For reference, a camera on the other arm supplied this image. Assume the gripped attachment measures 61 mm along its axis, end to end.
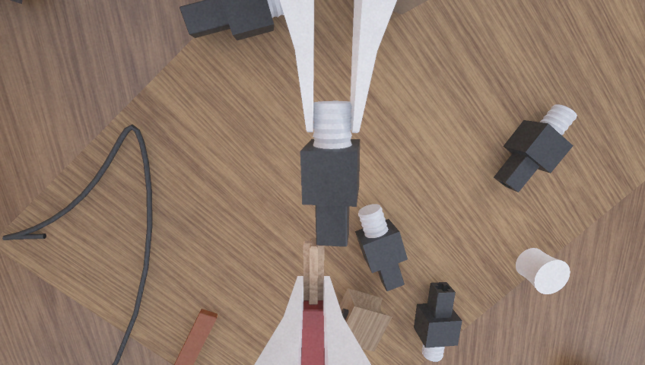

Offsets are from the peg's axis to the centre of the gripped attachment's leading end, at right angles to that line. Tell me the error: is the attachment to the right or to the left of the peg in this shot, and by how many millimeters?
To the right, 8.7 millimeters
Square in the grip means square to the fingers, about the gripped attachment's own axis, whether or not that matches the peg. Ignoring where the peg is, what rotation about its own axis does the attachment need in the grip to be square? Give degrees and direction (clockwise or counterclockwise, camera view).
9.4° counterclockwise
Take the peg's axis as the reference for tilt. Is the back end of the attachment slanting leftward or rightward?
It slants leftward.
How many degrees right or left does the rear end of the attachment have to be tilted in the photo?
1.9° right.
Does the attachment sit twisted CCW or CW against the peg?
It sits twisted 9.4° CW.
